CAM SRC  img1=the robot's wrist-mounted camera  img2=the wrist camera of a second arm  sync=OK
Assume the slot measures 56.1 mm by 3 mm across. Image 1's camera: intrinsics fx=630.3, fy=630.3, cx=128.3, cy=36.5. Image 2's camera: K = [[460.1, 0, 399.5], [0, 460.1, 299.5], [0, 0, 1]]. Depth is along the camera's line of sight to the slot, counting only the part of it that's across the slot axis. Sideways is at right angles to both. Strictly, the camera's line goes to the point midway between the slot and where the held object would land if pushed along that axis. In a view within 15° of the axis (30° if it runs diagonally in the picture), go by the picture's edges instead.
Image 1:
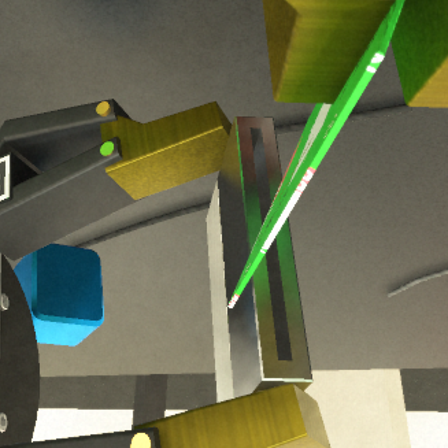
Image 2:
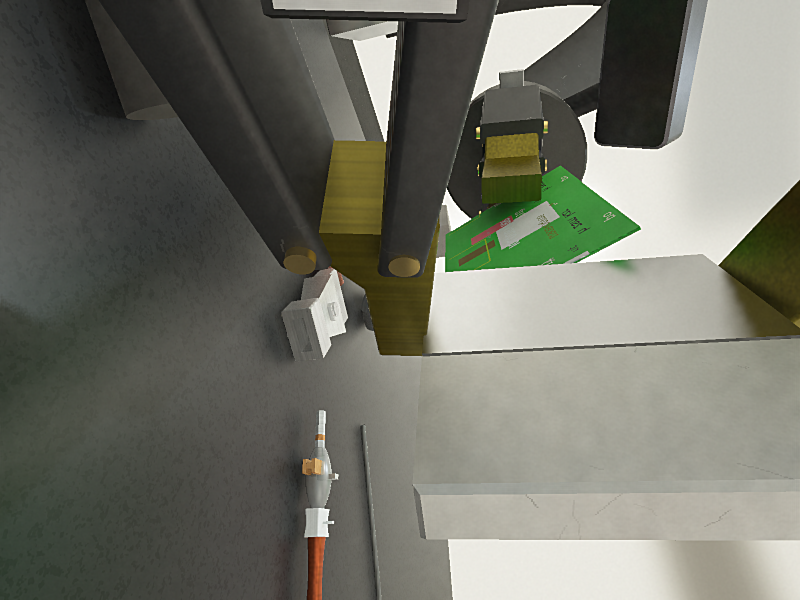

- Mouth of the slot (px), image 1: [268, 229]
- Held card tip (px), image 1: [273, 204]
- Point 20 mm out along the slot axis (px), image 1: [287, 190]
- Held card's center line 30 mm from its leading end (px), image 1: [309, 138]
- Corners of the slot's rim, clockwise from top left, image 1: [250, 127], [261, 128], [292, 360], [278, 360]
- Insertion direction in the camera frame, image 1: [-0.03, 0.65, 0.76]
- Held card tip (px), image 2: [535, 283]
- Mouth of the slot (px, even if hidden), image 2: [558, 282]
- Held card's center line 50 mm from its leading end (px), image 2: [511, 226]
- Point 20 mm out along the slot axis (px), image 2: [543, 252]
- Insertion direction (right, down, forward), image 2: [-0.08, 0.47, -0.88]
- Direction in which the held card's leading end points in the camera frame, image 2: [-0.09, 0.43, -0.90]
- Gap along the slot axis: 3.0 mm
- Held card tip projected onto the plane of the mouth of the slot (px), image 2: [538, 288]
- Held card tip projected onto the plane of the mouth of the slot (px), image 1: [271, 210]
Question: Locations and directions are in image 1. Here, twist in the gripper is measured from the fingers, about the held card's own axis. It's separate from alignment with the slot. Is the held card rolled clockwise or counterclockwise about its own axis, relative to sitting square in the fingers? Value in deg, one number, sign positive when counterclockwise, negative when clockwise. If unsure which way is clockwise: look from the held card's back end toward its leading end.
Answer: -27
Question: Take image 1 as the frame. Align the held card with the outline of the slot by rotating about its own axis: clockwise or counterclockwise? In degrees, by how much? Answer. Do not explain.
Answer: Counterclockwise, 27°
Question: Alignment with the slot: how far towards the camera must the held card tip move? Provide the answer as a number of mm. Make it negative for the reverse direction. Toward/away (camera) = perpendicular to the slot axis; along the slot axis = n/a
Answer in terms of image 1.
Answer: 4.9
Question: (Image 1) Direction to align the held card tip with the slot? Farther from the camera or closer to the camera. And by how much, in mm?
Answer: Closer, 4.9 mm
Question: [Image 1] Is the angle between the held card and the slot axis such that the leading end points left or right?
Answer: Left
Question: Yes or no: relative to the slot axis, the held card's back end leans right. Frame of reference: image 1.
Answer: Yes
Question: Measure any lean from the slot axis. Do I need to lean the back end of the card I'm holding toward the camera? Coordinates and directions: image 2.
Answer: Yes.
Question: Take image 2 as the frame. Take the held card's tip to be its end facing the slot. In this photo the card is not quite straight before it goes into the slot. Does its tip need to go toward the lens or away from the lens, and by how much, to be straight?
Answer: Away from the lens, 2°
